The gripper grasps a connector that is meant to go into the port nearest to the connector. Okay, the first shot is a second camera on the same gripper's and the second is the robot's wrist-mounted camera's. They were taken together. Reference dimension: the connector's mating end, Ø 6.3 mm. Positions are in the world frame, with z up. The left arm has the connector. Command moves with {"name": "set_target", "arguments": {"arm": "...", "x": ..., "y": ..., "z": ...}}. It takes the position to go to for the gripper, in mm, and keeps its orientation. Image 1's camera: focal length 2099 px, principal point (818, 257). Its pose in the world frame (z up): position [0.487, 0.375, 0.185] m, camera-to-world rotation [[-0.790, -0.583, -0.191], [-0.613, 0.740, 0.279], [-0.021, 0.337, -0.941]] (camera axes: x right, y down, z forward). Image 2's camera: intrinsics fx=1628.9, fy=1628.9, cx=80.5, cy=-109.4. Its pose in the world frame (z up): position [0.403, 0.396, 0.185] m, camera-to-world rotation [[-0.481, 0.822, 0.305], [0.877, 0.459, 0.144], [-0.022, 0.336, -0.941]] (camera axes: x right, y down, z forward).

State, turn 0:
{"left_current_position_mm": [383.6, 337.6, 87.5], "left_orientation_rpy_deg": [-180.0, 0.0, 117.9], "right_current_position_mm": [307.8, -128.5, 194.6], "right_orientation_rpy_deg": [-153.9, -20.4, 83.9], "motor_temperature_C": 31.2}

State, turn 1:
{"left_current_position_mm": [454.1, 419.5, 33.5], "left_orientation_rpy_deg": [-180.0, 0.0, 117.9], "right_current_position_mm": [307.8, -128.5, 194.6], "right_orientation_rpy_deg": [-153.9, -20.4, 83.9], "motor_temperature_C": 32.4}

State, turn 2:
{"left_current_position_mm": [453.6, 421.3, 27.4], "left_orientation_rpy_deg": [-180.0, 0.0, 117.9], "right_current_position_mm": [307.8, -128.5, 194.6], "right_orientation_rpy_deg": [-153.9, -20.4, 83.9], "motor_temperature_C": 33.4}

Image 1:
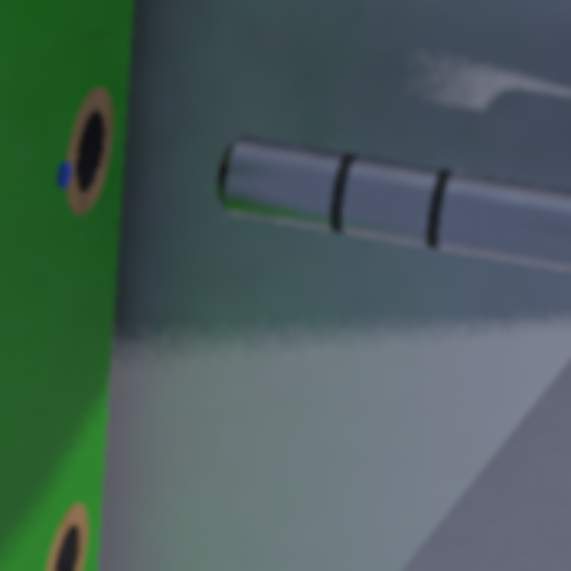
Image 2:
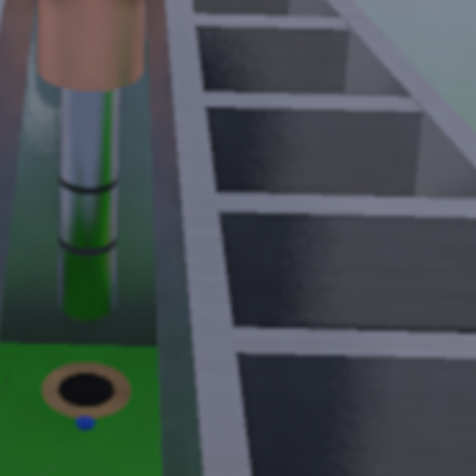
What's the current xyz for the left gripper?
[453.6, 421.3, 27.4]
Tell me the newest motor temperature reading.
33.4 C
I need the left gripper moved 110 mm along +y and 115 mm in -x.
{"name": "set_target", "arguments": {"arm": "left", "x": 338.6, "y": 531.3, "z": 27.4}}
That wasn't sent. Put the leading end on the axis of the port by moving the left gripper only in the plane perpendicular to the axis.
{"name": "set_target", "arguments": {"arm": "left", "x": 453.5, "y": 421.4, "z": 27.4}}
